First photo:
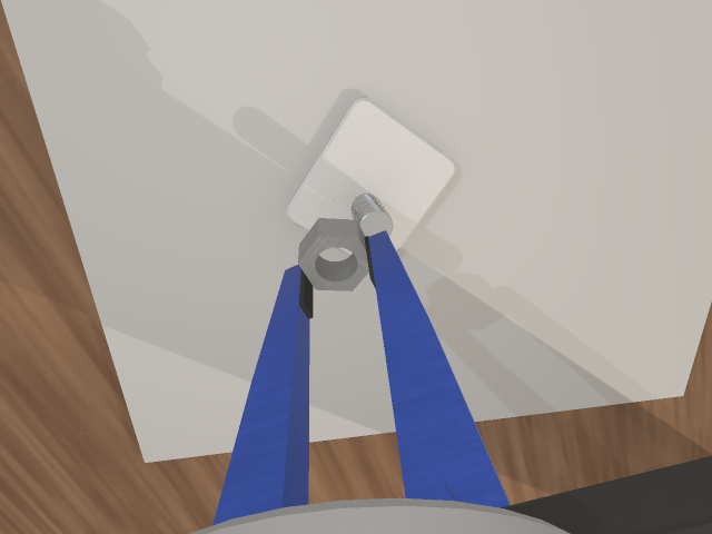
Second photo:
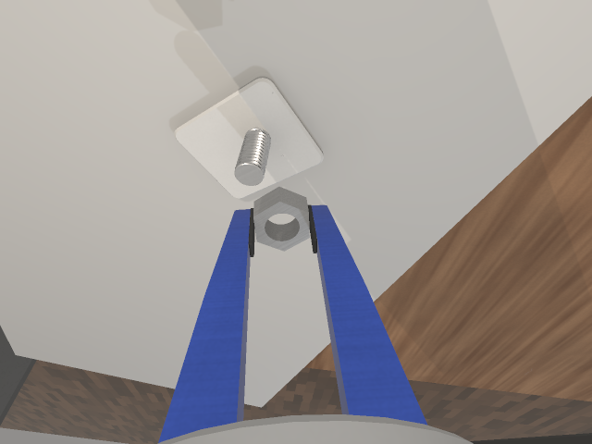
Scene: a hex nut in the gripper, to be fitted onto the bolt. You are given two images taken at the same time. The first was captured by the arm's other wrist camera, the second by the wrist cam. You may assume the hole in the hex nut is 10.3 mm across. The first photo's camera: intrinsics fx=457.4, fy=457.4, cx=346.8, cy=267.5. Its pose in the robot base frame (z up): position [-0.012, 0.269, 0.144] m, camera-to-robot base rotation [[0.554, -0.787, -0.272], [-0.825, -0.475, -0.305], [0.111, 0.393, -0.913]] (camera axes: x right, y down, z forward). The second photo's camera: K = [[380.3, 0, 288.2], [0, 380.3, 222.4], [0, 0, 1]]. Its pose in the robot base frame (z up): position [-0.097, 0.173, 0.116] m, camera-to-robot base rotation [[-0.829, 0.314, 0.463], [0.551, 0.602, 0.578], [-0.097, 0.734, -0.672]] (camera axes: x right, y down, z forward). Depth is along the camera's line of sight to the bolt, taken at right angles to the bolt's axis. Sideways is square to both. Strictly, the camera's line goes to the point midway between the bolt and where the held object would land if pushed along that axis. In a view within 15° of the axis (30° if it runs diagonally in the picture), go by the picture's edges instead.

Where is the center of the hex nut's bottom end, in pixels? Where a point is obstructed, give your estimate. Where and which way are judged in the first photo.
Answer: [335, 245]
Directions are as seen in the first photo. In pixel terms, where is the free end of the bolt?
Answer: [376, 227]
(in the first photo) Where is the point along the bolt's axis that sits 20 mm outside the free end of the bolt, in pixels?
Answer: [390, 253]
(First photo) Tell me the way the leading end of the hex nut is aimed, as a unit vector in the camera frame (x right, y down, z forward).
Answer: [-0.05, -0.60, 0.80]
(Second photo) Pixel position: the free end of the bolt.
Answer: [248, 175]
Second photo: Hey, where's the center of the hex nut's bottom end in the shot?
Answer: [281, 211]
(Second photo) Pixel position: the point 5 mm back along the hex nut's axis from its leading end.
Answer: [281, 220]
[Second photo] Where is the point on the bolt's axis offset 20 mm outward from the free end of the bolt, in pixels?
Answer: [237, 220]
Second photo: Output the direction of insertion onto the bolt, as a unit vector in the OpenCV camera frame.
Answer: [0.10, -0.73, 0.67]
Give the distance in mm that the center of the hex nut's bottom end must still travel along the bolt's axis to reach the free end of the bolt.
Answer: 11.1 mm
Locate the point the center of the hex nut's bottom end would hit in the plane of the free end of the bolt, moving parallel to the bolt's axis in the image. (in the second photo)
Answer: [284, 187]
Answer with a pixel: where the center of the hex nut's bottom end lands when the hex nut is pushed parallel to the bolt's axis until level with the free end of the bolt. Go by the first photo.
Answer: [331, 231]
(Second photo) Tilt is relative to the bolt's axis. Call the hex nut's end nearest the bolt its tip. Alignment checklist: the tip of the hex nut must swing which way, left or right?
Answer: right
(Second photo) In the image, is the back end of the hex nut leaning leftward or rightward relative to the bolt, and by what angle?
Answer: Rightward, 6°
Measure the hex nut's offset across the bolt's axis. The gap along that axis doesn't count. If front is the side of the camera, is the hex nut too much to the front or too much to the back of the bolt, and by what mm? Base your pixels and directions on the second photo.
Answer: Too much to the back, 1.9 mm.
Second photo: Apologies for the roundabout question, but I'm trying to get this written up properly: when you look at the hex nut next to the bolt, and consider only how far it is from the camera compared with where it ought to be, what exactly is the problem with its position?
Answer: It's too far from the camera
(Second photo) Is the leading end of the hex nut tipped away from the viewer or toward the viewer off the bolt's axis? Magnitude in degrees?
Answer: away, 12°
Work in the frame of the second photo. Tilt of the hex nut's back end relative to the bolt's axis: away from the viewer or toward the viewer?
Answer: toward
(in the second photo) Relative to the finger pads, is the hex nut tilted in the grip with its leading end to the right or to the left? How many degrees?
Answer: 0°
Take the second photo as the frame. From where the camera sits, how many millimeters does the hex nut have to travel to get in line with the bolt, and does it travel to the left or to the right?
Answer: 12.4 mm, to the left
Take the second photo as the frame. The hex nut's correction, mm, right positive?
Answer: -12.4 mm
